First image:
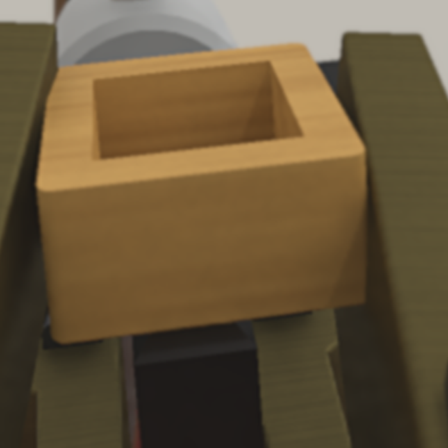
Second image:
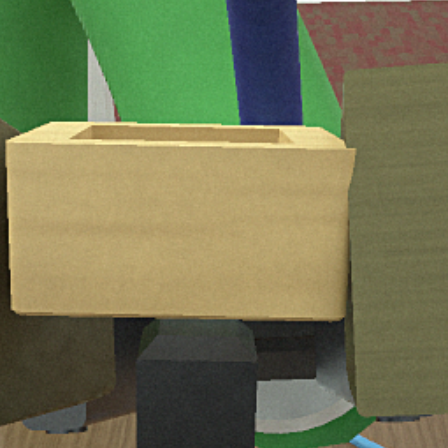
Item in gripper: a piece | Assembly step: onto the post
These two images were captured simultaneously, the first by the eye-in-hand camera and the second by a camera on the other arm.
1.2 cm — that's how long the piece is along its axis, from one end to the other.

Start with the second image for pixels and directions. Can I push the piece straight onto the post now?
Yes. It's lined up and straight, so slide it straight on.
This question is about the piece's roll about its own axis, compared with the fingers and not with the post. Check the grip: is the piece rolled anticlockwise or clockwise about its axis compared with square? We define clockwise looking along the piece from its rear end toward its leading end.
Anticlockwise
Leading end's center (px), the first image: [199, 239]
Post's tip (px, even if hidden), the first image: [188, 300]
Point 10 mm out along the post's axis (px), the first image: [180, 184]
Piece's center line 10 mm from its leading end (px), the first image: [191, 124]
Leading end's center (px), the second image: [181, 283]
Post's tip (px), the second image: [198, 325]
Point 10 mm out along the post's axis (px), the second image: [200, 203]
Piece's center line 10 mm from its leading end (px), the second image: [183, 155]
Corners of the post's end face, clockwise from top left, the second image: [161, 315], [235, 317], [237, 336], [157, 334]
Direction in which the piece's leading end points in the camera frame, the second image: [-0.02, 0.96, 0.29]
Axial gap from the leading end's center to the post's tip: 4.0 mm
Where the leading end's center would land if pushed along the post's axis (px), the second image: [180, 331]
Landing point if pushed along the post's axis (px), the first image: [203, 284]
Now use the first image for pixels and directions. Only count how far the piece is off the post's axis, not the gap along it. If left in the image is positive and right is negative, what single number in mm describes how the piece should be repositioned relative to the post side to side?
+1.3 mm
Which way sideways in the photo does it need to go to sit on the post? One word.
left
